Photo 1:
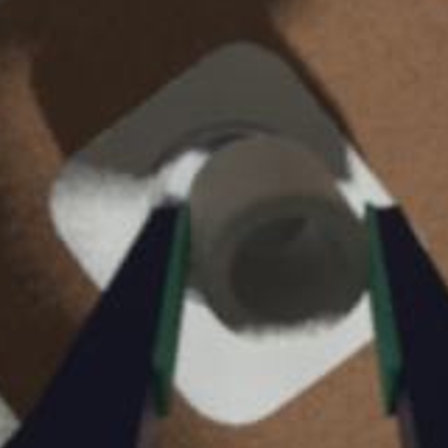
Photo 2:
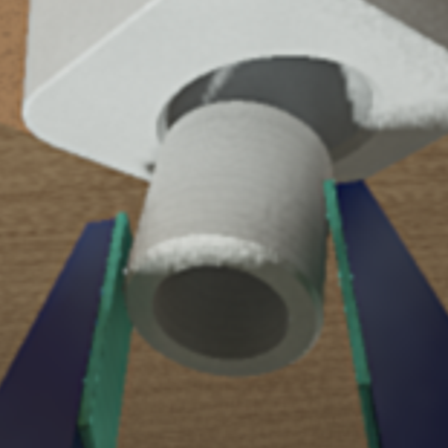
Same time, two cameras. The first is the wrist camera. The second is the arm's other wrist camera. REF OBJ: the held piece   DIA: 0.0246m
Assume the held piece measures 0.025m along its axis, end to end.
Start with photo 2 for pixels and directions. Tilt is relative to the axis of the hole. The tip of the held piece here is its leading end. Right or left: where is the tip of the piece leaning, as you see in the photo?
right
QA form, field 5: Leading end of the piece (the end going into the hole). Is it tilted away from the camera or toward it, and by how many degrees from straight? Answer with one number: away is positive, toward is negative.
18.6°
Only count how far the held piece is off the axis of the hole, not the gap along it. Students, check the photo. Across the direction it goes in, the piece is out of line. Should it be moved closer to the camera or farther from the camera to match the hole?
Closer
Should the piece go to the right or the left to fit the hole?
It should go to the right.
